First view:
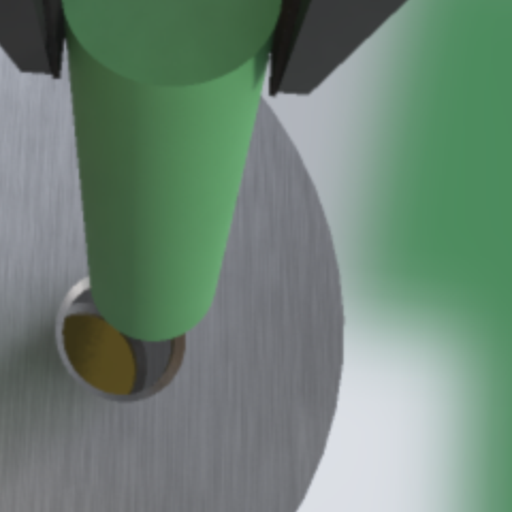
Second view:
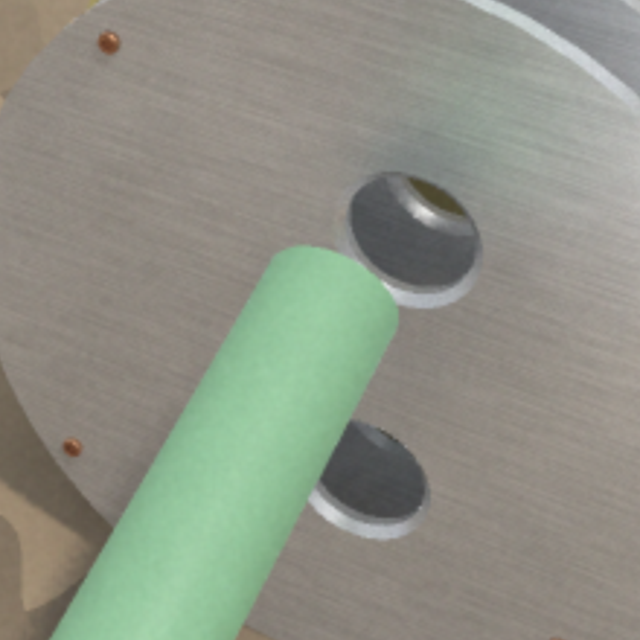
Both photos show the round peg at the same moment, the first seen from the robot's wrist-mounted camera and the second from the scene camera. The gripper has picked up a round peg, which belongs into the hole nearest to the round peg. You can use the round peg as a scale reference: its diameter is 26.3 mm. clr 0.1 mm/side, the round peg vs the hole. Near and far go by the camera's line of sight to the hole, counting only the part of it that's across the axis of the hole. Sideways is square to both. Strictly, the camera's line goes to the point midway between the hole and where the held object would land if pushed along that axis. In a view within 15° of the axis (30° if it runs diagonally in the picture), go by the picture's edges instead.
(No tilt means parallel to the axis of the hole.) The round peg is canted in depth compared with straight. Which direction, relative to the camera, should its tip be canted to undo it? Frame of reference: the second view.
Away from the camera
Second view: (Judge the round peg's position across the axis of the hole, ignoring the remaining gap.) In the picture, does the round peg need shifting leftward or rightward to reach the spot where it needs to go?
It needs shifting rightward.
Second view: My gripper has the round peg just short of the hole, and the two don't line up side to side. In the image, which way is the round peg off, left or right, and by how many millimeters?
Left, 5 mm
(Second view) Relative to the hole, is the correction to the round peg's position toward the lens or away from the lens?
Toward the lens
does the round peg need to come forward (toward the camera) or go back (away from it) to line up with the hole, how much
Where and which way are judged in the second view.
forward, 2 mm
